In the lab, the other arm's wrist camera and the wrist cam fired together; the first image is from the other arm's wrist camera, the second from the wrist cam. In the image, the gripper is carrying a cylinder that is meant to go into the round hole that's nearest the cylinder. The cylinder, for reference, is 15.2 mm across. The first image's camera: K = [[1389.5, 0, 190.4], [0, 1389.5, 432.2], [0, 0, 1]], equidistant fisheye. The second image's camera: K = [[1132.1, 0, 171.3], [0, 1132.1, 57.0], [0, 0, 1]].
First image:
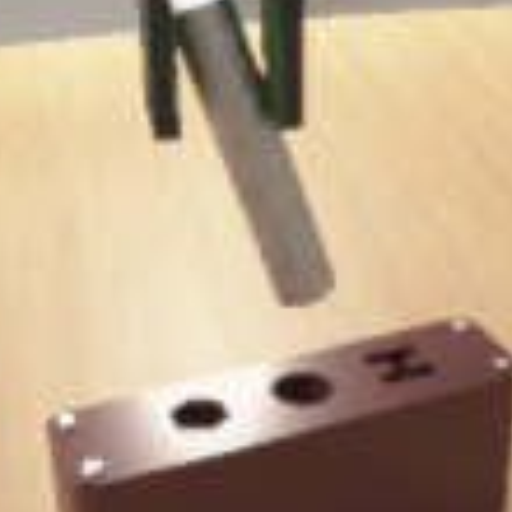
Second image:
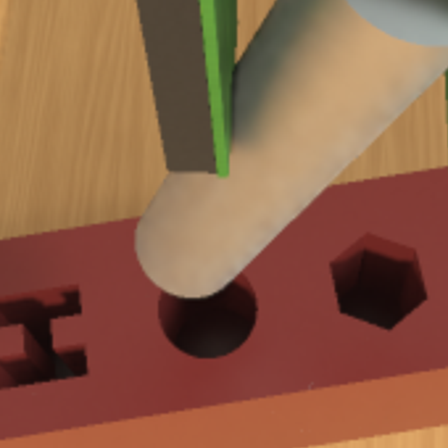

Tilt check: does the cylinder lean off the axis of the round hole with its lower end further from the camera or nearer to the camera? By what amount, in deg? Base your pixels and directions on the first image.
3 deg further

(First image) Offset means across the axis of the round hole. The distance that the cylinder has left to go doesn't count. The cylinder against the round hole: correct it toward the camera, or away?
away

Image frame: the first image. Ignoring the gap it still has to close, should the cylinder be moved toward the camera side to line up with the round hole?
No

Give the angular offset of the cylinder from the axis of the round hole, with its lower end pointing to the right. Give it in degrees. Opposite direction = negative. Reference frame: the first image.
17

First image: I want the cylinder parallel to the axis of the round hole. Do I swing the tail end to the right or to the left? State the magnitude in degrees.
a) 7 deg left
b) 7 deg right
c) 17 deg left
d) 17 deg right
d

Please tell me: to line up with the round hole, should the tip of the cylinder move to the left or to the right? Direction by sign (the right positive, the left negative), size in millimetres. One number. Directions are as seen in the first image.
-1

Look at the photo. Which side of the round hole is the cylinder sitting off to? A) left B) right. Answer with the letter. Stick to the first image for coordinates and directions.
B
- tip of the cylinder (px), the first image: (306, 289)
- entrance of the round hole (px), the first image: (302, 388)
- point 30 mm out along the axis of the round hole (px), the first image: (301, 283)
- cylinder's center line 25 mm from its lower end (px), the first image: (273, 201)
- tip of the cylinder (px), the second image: (189, 243)
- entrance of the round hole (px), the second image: (207, 308)
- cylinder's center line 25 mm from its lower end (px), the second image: (236, 184)
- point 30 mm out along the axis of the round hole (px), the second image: (194, 250)
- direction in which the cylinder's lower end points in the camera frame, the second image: [-0.21, 0.43, 0.88]
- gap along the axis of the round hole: 29 mm
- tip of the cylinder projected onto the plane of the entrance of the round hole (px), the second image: (202, 300)
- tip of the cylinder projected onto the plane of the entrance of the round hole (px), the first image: (306, 390)

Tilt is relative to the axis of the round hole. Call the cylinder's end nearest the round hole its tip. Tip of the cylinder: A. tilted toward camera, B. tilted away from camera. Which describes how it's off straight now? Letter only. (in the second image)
B

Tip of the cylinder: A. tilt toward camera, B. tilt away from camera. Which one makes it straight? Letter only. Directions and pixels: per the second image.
A
